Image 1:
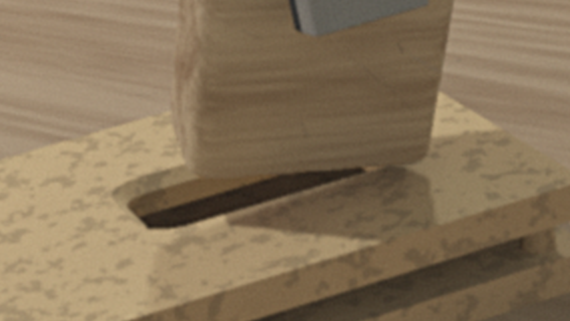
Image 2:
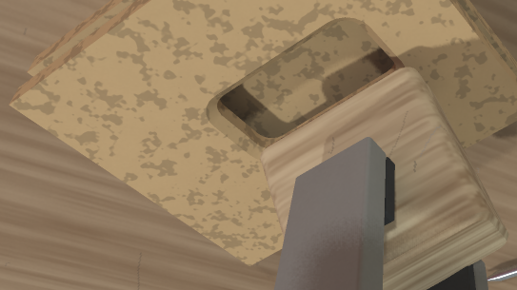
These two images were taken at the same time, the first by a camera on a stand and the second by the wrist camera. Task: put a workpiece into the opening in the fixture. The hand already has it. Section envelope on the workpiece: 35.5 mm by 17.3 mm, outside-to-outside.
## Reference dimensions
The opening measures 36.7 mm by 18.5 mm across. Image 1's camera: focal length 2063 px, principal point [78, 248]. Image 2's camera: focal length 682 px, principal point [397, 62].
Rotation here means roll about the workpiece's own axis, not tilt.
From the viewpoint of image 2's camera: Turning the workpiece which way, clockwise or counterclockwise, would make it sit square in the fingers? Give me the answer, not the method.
Counterclockwise
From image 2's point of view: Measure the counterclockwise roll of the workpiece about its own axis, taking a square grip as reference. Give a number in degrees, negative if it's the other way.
-6
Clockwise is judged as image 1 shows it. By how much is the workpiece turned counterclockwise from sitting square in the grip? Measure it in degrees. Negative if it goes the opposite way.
-6
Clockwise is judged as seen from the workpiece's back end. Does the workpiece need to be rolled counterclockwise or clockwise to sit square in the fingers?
Counterclockwise
